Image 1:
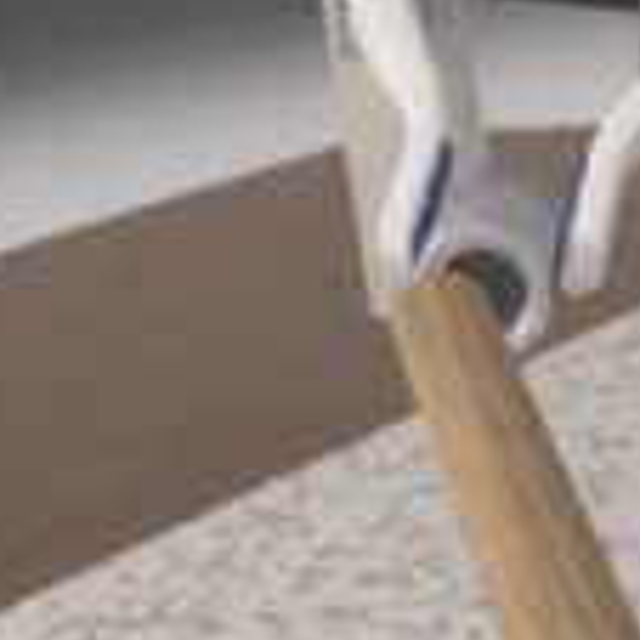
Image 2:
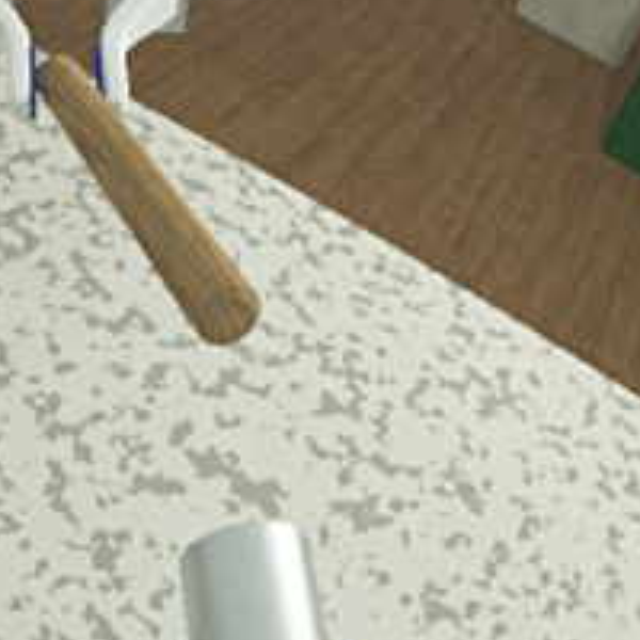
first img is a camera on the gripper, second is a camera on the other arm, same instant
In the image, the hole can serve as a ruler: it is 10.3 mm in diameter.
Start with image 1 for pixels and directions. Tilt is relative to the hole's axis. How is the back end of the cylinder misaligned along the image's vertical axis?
Tilted down
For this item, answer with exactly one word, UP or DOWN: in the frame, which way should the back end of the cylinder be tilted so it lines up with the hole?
UP
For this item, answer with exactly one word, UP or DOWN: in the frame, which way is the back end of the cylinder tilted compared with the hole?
DOWN
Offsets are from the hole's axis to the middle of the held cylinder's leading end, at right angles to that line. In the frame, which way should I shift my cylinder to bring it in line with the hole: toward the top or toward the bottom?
bottom
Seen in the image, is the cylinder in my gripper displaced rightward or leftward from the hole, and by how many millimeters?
Leftward, 2.3 mm
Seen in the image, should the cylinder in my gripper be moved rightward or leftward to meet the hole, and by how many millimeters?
Rightward, 2.3 mm
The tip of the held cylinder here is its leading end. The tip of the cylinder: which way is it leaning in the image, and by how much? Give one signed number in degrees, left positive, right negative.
14°
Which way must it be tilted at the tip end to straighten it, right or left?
right
